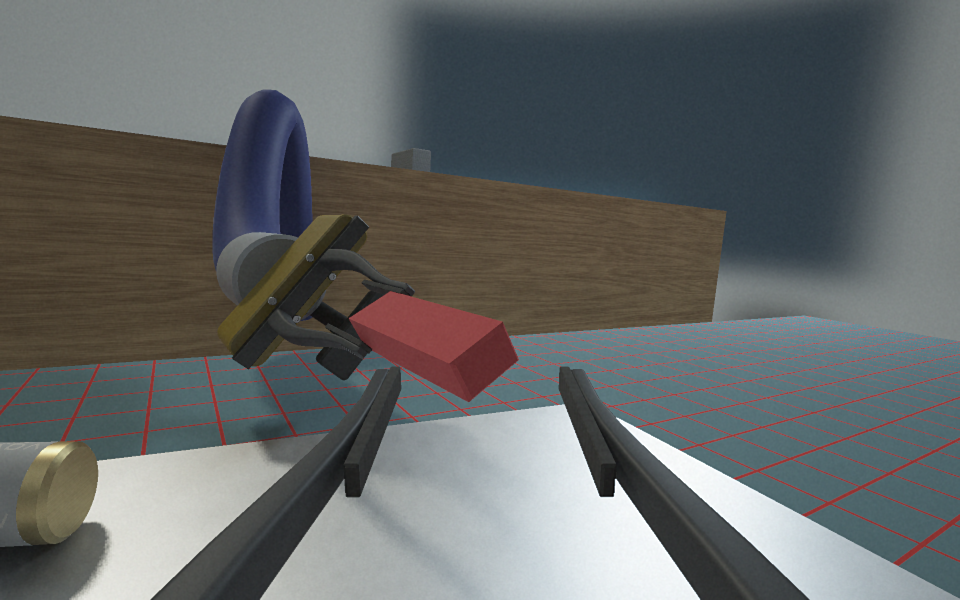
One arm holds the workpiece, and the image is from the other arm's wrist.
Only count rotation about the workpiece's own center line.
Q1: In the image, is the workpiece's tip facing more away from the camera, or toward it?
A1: toward
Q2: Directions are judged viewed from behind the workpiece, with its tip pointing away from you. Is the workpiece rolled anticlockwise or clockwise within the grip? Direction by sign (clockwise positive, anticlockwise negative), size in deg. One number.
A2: -19
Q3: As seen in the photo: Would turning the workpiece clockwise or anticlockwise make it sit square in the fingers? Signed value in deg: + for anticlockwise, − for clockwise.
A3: 19
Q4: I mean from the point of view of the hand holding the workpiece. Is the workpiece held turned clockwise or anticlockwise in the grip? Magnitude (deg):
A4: anticlockwise, 19 deg
